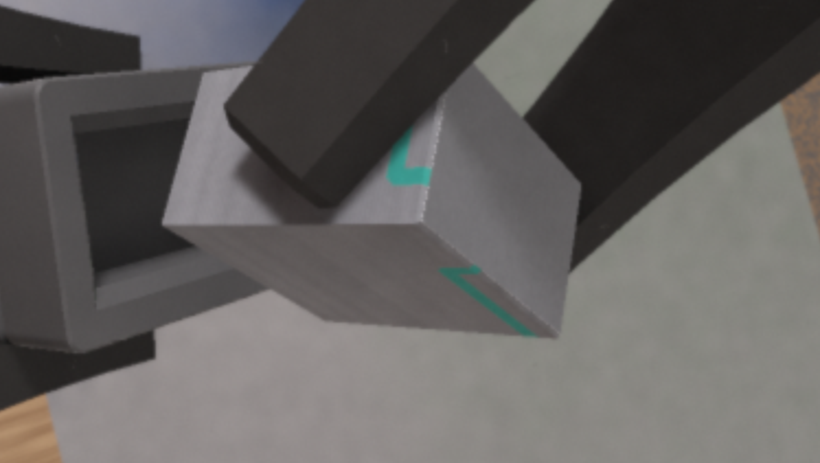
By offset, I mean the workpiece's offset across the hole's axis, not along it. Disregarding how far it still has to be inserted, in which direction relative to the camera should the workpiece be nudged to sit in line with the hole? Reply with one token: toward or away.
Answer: away
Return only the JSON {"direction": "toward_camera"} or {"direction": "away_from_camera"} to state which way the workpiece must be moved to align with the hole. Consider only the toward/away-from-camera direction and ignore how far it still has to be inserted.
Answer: {"direction": "away_from_camera"}
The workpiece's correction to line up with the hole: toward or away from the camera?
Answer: Away
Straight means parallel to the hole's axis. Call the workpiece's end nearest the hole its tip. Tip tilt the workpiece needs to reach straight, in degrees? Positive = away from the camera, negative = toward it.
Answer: +2°
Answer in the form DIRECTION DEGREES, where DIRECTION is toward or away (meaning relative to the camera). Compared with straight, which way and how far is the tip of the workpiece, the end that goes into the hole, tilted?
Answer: toward 2
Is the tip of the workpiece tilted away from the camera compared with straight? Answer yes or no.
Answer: no
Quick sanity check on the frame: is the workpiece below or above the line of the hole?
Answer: Below
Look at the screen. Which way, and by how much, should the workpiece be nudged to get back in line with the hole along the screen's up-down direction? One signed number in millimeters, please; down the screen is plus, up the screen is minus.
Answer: -2 mm
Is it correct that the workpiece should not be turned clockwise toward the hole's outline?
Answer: Yes
